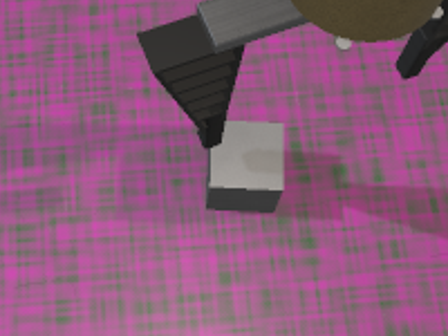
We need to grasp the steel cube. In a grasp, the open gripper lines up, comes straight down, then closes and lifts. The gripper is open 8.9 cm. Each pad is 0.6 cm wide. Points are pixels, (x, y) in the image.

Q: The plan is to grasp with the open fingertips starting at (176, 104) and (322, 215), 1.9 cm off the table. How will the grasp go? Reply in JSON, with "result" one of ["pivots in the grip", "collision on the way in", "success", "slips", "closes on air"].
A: {"result": "success"}
